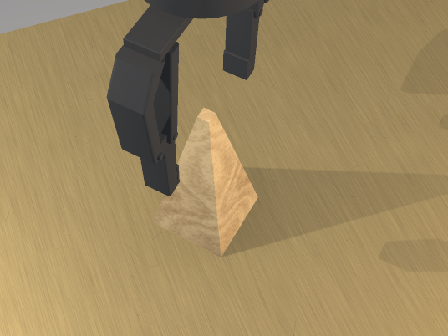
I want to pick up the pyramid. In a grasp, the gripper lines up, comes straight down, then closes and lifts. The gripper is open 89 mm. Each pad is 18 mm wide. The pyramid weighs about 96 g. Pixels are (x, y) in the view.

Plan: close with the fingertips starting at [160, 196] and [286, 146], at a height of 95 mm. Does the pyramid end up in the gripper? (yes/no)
no
